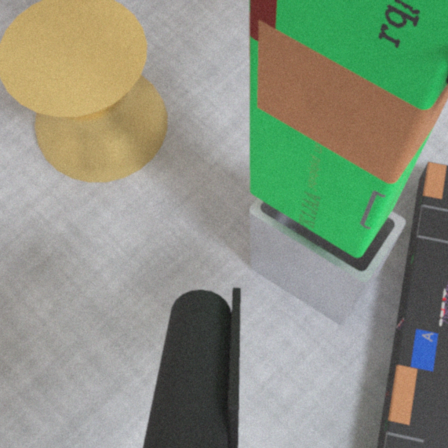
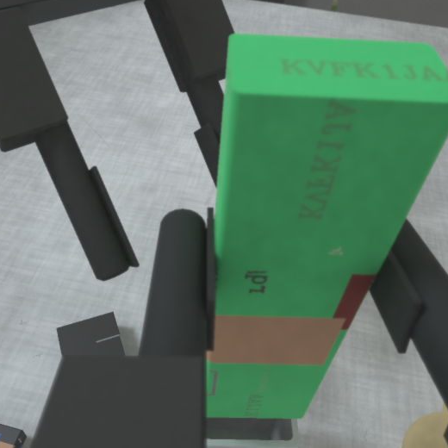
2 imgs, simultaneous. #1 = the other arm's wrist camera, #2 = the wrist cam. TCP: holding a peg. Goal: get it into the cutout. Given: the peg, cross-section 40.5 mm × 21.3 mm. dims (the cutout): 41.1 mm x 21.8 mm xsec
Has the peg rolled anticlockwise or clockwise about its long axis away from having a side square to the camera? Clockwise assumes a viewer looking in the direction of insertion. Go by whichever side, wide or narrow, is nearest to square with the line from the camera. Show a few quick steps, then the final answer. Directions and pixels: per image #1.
Across its tip, its midline runs from (266, 166) to (377, 232)
Square to the camera, that would run from (257, 184) to (385, 213)
So it's rolled about 20° clockwise
Answer: Clockwise

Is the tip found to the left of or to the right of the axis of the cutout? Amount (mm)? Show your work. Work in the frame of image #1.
Tip at (320, 199), cutout at (327, 215)
Gap along the axis ≈ 14.8 mm
Pushed straight in, it lands at (316, 219)
Its miss has a component of 9.8 px to the left
Scale that way ≈ 3.02 px/mm
Offset = 9.8 / 3.02 = 3.2 mm
Answer: 3.2 mm left

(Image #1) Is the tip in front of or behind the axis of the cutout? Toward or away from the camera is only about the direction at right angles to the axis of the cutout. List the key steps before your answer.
Image #1: tip at (320, 199), cutout at (327, 215)
Image #2: tip at (251, 391), cutout at (242, 412)
Let g be the gap along the axis, d the offset away from image #1's camera, and s the offset to the right in image #1
s ≈ -3.2 mm
In image #1 it looks 4.5 mm out along the axis: 0.44 g + 0.9 d + 0.02 s = 4.5
In image #2 it looks 8.9 mm out along the axis: 0.37 g - 0.73 d - 0.58 s = 8.9
Solving: g = 14.8 mm, d = -2.2 mm
Answer: In front

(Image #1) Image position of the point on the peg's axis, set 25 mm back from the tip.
(330, 157)

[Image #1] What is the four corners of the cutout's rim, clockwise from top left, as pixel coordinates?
(293, 161), (397, 222), (363, 273), (257, 209)

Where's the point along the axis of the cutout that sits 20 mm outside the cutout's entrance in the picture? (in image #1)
(334, 187)

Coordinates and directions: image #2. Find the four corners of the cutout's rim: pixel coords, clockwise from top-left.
(194, 386), (287, 388), (293, 440), (193, 438)

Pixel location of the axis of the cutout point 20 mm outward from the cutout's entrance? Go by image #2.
(248, 393)

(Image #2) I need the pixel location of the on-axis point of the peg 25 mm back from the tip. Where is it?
(259, 363)

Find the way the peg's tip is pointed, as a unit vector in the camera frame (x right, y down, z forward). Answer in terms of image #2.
[-0.05, 0.68, 0.73]

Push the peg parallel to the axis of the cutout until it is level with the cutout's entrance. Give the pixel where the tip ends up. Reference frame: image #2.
(247, 405)
